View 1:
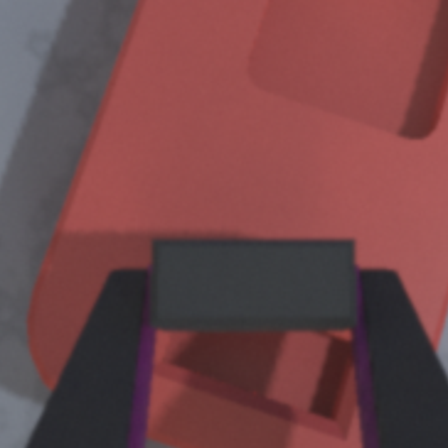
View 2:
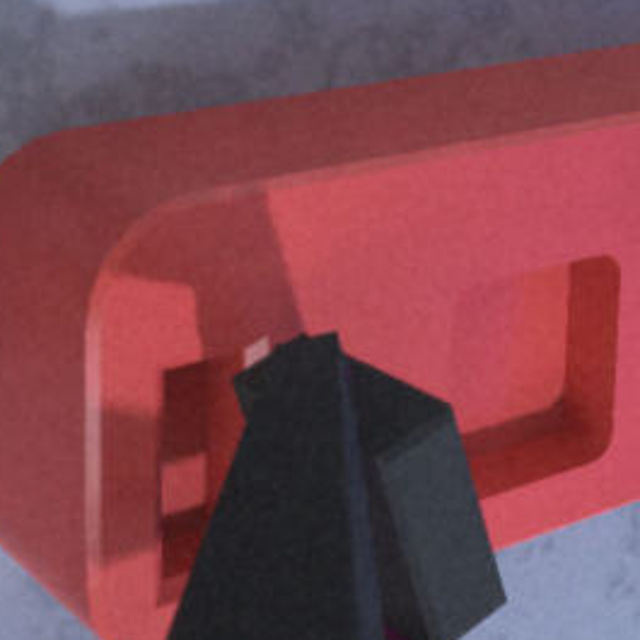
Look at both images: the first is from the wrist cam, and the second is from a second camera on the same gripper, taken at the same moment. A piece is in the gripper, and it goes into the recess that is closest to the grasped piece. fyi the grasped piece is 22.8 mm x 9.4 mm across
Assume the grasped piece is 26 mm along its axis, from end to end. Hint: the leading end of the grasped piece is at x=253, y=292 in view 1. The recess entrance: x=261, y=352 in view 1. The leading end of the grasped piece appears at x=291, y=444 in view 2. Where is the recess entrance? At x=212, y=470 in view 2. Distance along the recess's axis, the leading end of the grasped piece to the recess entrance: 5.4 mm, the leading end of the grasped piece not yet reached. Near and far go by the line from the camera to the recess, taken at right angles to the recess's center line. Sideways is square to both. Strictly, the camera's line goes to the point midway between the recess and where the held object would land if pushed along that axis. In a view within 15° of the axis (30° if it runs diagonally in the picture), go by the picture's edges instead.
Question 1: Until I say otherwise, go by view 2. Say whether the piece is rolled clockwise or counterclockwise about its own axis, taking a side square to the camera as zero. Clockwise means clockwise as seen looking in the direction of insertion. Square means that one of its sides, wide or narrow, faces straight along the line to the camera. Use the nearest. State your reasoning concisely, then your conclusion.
Across its leading end, its midline runs from x=263, y=463 to x=320, y=425
Square to the camera, that would run from x=273, y=477 to x=309, y=411
So it's rolled about 35° clockwise
So: Clockwise

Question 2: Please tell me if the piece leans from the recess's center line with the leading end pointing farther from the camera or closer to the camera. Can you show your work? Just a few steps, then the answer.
If it were straight, the piece would be seen about 42° from end-on
It's seen about 40° from end-on
Its back end leans 42 - 40 = 2° closer to the camera, so its leading end points farther from the camera
So: Farther

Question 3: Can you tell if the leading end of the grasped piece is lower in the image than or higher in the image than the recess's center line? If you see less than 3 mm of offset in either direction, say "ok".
Higher

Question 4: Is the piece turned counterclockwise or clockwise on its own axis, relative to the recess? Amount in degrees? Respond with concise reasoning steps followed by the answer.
Across its leading end, its midline runs from x=263, y=463 to x=320, y=425
Matched to the recess, that would run from x=261, y=453 to x=321, y=436
So it's rolled about 18° counterclockwise
So: Counterclockwise, 18°

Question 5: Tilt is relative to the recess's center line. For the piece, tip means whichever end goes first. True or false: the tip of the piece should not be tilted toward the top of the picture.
False

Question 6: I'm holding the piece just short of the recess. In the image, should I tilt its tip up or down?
Up

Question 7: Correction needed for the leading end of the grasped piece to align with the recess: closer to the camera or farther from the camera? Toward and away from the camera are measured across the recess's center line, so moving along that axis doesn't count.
Closer
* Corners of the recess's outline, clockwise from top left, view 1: x=187, y=283, x=360, y=342, x=336, y=422, x=161, y=361
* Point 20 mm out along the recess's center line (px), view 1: x=269, y=351
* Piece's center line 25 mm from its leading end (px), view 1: x=253, y=282
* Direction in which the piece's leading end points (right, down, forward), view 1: [0.00, 0.32, 0.95]
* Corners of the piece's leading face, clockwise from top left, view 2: x=235, y=378, x=293, y=341, x=345, y=507, x=289, y=546
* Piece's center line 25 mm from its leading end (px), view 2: x=439, y=529
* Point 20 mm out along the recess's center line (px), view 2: x=321, y=547
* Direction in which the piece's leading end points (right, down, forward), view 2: [-0.58, -0.11, 0.80]
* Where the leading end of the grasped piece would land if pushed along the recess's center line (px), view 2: x=263, y=426
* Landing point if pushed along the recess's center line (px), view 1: x=251, y=294
